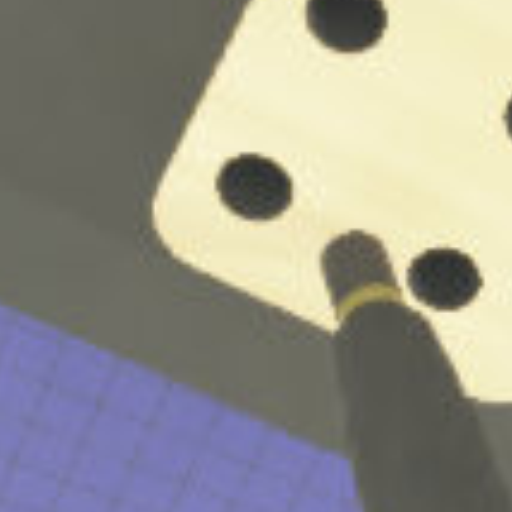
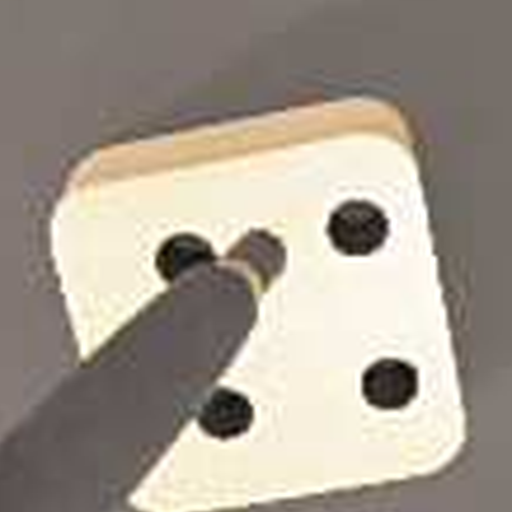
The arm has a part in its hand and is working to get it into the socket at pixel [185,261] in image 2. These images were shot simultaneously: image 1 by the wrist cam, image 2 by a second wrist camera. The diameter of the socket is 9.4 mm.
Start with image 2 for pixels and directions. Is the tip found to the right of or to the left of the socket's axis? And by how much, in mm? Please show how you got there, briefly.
Tip at [263, 252], socket at [185, 261]
Gap along the axis ≈ 3.7 mm
Pushed straight in, it lands at [264, 243]
Its miss has a component of 74.1 px to the right
Scale that way ≈ 6.94 px/mm
Offset = 74.1 / 6.94 = 10.7 mm
Answer: right, 10.7 mm
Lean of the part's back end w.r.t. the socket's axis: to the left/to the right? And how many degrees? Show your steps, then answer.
Tip at [263, 252]
50 mm back along its center line: [101, 431]
If it were straight, that would be at [245, 409]
The difference has a component of 139.1 px to the left
At about 8.78 px/mm, that's 139.1 / 8.78 = 15.8 mm
Its back end leans asin(15.8 / 50) = 18° that way, so its tip points to the right
Answer: left, 18°
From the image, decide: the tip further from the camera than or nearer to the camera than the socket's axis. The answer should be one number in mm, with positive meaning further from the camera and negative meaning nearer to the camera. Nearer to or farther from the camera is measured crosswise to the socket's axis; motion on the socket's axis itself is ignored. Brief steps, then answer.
Image 2: tip at [263, 252], socket at [185, 261]
Image 1: tip at [352, 256], socket at [444, 279]
Let g be the gap along the axis, d the offset away from image 2's camera, and s the offset to the right in image 2
s ≈ 10.7 mm
In image 2 it looks -3.6 mm out along the axis: 0.37 g + 0.93 d - 0.06 s = -3.6
In image 1 it looks -0.9 mm out along the axis: 0.53 g - 0.64 d - 0.55 s = -0.9
Solving: g = 3.8 mm, d = -4.7 mm
Answer: -4.7
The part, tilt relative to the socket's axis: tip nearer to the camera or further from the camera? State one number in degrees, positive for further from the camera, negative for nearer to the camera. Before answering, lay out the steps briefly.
Tip at [263, 252]
50 mm back along its center line: [101, 431]
If it were straight, that would be at [245, 409]
The difference has a component of 59.4 px further from the camera
At about 7.7 px/mm, that's 59.4 / 7.7 = 7.7 mm
Its back end leans asin(7.7 / 50) = 9° that way, so its tip points nearer to the camera
Answer: -9
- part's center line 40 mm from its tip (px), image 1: [431, 493]
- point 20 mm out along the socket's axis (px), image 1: [428, 371]
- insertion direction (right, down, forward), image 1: [0.00, -0.54, 0.84]
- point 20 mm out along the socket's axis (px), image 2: [173, 315]
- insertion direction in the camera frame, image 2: [0.14, -0.29, 0.95]
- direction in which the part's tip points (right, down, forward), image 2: [0.46, -0.36, 0.81]
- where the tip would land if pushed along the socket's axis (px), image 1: [356, 240]
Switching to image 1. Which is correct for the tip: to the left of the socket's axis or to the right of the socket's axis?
left
